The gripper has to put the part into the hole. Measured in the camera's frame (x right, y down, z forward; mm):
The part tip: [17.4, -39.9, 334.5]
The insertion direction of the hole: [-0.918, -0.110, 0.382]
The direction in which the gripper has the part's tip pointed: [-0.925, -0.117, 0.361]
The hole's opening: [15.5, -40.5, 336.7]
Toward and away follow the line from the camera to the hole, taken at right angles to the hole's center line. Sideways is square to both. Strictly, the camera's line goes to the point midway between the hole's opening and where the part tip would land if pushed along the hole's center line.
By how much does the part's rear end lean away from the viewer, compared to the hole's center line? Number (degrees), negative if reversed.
1
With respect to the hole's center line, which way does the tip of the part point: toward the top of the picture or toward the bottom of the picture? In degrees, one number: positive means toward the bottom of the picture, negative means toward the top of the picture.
-1
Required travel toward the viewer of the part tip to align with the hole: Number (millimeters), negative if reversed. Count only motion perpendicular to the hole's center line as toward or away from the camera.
-1.3
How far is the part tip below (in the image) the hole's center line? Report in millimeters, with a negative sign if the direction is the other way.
0.2
